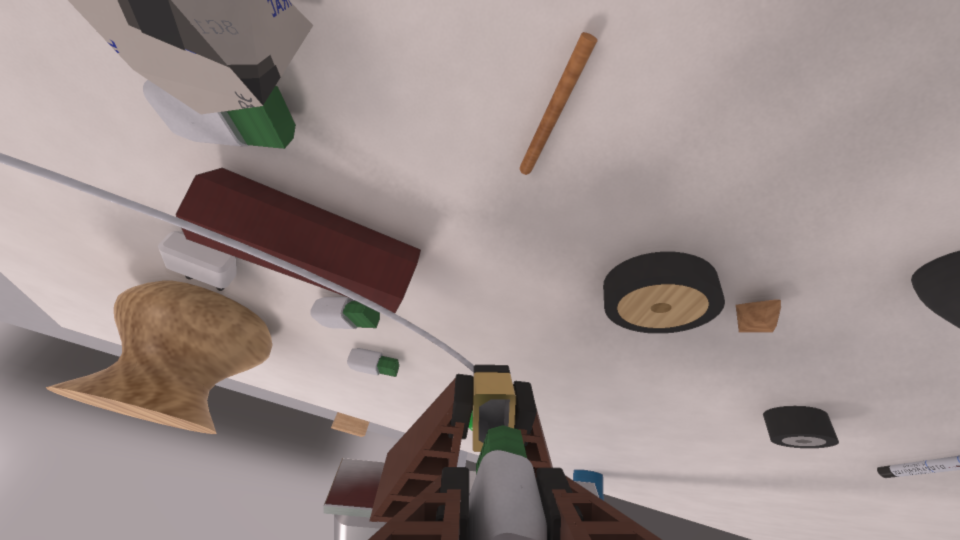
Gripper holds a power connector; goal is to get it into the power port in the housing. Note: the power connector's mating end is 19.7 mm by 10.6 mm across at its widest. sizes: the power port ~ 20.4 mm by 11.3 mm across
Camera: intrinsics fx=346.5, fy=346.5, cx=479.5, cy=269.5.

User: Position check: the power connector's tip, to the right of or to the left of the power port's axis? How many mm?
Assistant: right, 0.1 mm
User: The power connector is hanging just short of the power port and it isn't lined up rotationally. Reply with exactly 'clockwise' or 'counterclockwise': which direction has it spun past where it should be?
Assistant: clockwise
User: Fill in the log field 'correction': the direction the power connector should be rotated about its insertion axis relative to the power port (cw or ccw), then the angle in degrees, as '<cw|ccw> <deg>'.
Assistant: ccw 16.8
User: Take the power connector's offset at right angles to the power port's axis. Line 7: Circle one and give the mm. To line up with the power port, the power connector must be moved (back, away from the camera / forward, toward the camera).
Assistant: Forward, toward the camera, 2.3 mm
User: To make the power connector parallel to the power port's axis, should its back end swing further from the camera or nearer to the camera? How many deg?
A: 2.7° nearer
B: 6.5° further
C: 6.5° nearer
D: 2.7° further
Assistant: D
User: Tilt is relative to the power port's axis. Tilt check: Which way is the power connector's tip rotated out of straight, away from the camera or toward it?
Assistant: The tip is rotated 2.7° away from the camera.
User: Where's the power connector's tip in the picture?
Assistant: (496,450)
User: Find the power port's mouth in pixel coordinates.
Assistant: (493,423)
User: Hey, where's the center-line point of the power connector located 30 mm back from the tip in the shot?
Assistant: (505,527)
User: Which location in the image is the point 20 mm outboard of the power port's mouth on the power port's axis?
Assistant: (497,463)
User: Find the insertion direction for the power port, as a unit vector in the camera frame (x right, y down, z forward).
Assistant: [-0.02, -0.20, 0.98]
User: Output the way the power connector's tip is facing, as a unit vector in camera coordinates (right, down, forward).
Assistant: [-0.03, -0.16, 0.99]
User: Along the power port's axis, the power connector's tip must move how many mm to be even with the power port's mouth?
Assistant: 11.3 mm
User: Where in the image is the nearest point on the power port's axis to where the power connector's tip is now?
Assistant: (495,444)
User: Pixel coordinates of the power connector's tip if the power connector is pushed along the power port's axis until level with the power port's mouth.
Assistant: (494,429)
